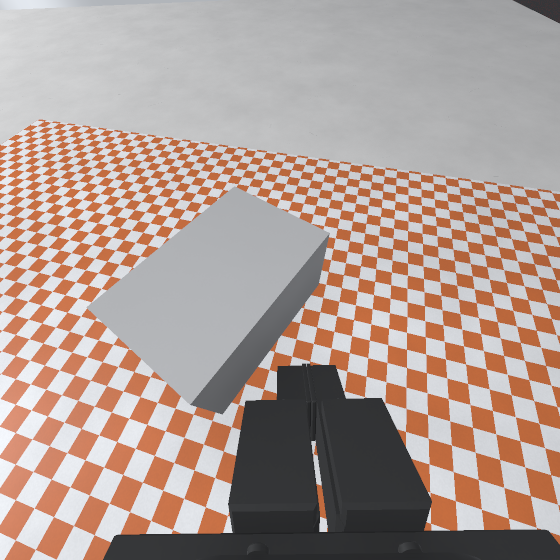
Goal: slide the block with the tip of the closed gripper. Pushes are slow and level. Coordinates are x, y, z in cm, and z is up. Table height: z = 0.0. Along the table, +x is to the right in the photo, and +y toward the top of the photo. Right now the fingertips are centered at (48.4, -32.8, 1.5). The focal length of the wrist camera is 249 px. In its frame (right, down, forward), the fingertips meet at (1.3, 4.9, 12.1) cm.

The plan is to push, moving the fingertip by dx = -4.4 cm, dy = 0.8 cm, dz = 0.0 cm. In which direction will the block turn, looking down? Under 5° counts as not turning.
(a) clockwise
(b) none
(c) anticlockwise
a

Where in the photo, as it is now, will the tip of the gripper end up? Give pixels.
(218, 363)

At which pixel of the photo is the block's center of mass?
(228, 293)
